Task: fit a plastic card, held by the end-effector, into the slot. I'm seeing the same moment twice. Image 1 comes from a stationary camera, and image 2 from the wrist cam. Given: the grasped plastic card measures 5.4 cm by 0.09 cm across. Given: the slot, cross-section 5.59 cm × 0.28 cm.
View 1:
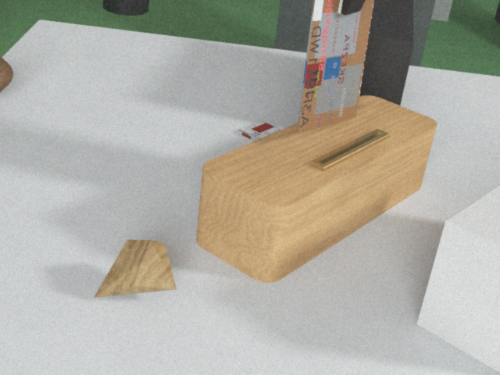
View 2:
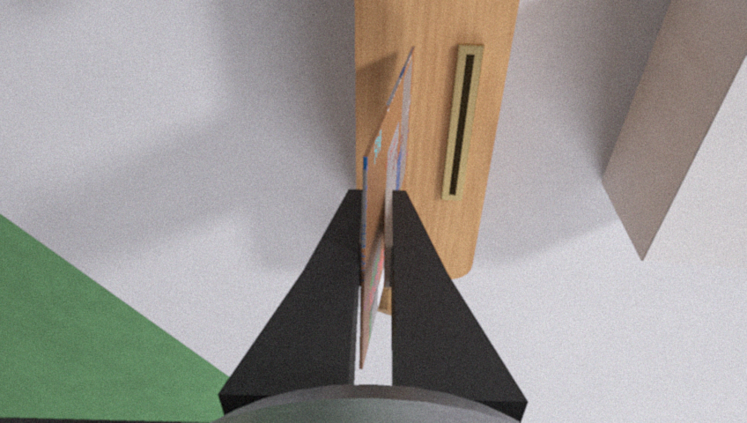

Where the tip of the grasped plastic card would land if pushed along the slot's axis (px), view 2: (408, 120)
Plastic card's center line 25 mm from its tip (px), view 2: (399, 155)
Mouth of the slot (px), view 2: (460, 131)
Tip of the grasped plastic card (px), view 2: (408, 125)
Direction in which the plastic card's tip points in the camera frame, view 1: [-0.10, 0.93, 0.34]

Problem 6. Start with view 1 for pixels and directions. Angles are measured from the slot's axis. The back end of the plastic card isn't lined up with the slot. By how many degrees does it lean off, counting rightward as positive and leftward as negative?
-2.0°

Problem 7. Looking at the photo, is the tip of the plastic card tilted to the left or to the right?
To the right.
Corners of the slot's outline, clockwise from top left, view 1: (317, 161), (378, 131), (383, 133), (322, 164)
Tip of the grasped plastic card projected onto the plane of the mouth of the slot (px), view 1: (326, 131)
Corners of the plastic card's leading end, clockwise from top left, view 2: (412, 50), (414, 50), (405, 191), (403, 190)
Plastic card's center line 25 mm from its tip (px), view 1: (334, 76)
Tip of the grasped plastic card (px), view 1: (327, 124)

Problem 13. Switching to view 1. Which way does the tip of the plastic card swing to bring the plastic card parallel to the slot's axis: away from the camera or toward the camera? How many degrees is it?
9.0 deg away

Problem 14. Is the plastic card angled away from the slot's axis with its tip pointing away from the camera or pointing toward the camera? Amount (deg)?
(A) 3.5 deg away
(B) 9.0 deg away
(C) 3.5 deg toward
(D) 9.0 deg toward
D

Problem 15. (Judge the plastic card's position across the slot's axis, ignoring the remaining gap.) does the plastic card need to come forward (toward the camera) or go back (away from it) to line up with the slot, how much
forward, 12.4 mm

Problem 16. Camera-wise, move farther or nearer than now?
Nearer

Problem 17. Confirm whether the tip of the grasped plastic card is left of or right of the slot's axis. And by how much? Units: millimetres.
14.3 mm left

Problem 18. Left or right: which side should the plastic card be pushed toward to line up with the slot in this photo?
right
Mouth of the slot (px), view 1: (352, 146)
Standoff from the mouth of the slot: 4.3 mm
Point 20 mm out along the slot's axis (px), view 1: (359, 110)

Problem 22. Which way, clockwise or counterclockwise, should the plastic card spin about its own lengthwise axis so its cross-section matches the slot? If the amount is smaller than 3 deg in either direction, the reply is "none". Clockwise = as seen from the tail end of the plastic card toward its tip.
none
